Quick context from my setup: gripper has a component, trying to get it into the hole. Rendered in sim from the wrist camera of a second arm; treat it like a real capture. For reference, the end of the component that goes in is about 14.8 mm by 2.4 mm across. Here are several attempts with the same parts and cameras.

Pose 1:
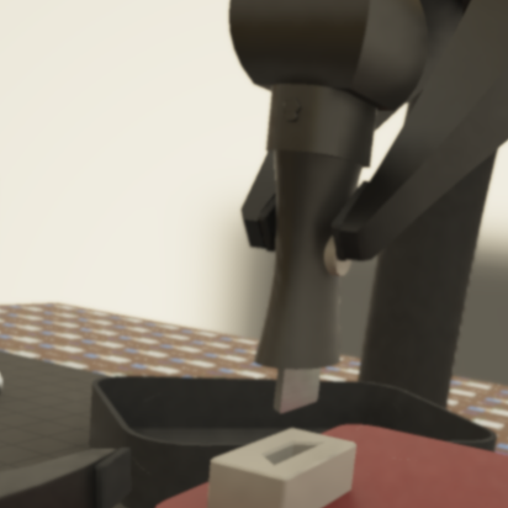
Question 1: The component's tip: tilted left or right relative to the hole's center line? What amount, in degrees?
0°
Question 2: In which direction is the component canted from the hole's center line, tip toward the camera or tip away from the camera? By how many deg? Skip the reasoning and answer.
0°
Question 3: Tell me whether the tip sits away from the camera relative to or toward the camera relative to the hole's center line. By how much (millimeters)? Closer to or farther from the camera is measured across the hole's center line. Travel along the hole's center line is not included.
0 mm
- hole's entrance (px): (289, 450)

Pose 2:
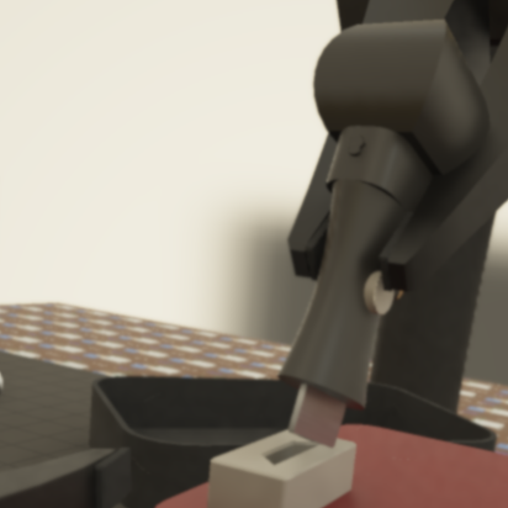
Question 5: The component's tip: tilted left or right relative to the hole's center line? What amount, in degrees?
left, 10°
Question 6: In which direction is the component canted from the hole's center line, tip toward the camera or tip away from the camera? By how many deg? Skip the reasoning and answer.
toward, 18°
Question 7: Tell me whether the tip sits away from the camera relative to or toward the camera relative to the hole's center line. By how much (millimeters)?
toward, 7 mm
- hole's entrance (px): (289, 450)

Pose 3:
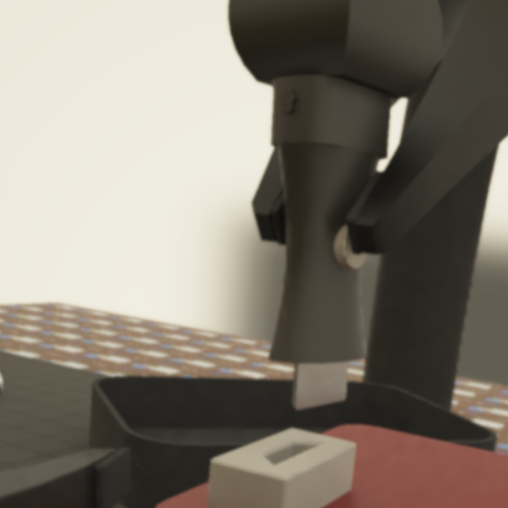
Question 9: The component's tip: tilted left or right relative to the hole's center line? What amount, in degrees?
right, 3°
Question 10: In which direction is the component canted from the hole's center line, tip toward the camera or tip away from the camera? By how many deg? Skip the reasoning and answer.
toward, 1°
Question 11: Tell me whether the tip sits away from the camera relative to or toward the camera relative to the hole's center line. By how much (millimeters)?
toward, 2 mm
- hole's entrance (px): (289, 450)

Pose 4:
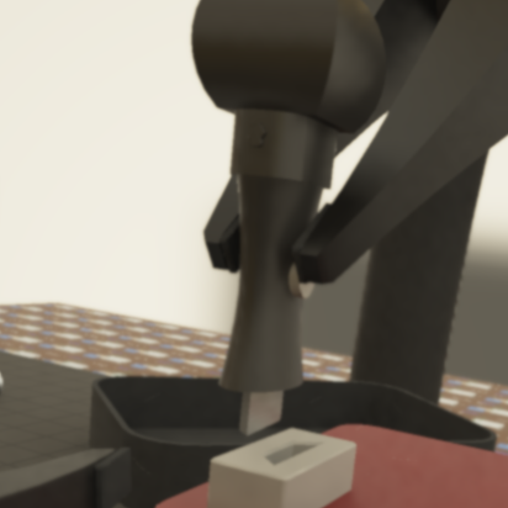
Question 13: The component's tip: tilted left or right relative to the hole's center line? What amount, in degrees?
0°
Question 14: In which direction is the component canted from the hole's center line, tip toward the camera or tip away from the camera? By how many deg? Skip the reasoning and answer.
0°
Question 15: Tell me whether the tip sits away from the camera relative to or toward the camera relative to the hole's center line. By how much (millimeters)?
0 mm
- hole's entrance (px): (289, 450)

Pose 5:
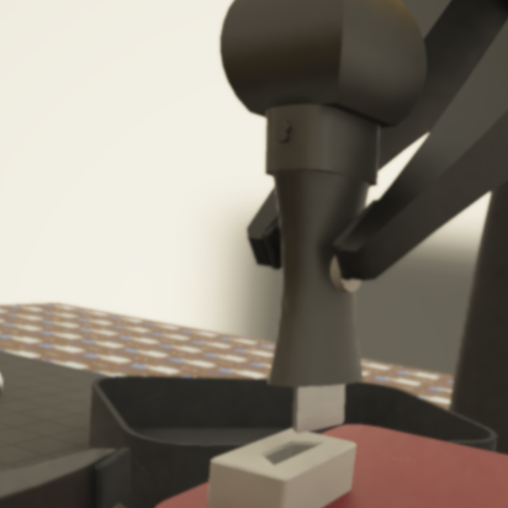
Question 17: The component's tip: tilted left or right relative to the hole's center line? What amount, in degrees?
right, 5°
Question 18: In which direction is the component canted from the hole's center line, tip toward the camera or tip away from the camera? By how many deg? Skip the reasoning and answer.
toward, 4°
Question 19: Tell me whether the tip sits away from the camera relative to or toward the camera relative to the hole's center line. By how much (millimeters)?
toward, 3 mm
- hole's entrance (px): (289, 450)

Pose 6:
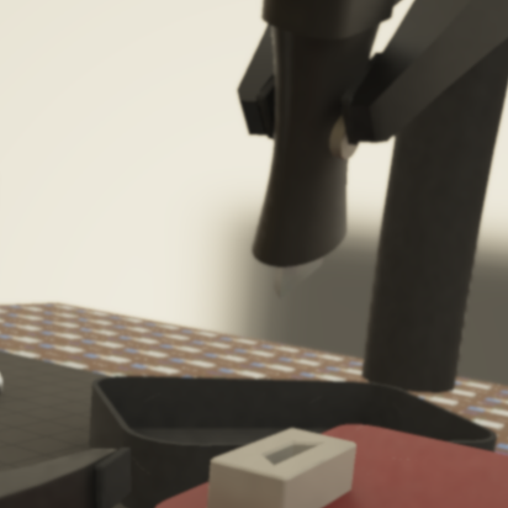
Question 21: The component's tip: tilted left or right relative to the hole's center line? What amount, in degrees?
left, 1°
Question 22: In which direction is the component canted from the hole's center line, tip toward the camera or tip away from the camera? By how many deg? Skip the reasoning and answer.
away, 28°
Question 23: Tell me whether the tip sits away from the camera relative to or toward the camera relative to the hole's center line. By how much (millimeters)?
toward, 1 mm
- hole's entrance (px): (289, 450)

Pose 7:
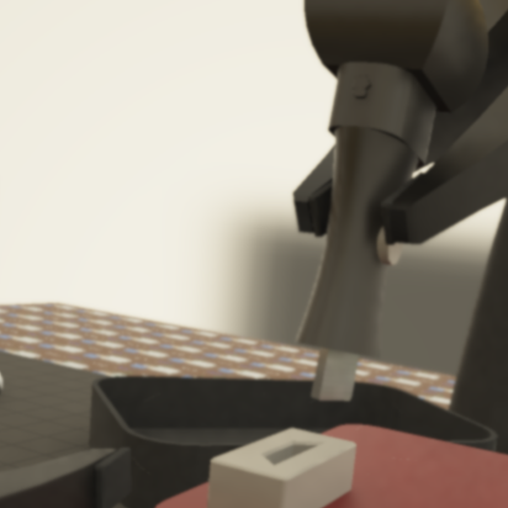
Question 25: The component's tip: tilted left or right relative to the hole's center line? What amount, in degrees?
left, 5°
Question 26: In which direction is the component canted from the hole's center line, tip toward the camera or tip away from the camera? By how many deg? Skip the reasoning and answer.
toward, 8°
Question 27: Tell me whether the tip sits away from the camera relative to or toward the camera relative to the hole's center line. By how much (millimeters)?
toward, 6 mm
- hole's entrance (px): (289, 450)

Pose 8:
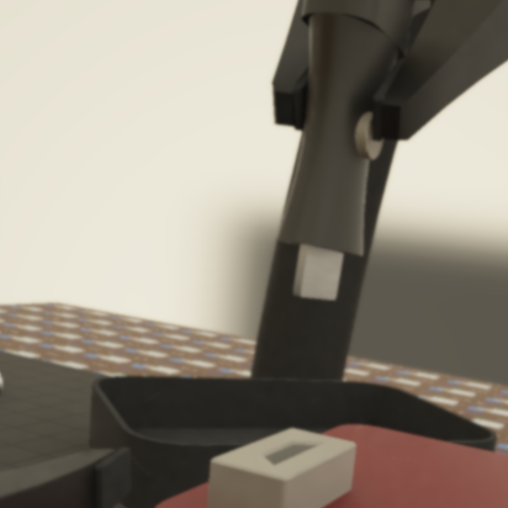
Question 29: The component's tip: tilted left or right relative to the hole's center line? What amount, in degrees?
left, 3°
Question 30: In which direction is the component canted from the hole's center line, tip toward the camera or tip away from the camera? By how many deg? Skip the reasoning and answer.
toward, 3°
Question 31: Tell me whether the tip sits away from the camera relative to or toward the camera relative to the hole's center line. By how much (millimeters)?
toward, 2 mm
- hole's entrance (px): (289, 450)
